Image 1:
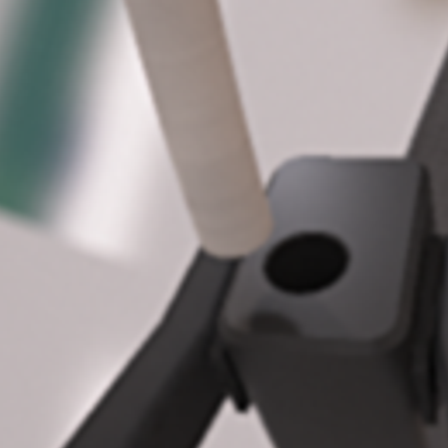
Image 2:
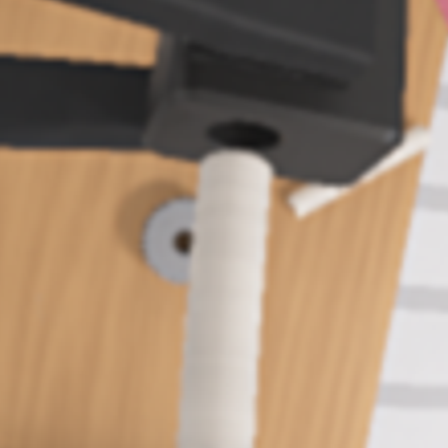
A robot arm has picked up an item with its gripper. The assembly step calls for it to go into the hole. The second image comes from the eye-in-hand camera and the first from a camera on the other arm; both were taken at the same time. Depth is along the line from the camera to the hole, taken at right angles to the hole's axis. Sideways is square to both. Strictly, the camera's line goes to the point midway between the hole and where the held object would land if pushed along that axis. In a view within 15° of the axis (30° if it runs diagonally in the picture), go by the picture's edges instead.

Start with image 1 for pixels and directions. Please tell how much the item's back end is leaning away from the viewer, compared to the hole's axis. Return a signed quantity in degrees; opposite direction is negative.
0
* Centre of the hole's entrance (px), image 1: (306, 261)
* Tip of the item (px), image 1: (237, 233)
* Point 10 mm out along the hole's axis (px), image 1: (293, 211)
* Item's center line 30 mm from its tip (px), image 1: (183, 50)
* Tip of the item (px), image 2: (236, 162)
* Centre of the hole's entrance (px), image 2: (243, 137)
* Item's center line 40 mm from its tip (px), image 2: (216, 418)
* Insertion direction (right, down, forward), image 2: [0.02, -0.97, 0.23]
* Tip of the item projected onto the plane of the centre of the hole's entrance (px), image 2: (240, 115)
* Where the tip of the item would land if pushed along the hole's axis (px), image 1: (250, 273)
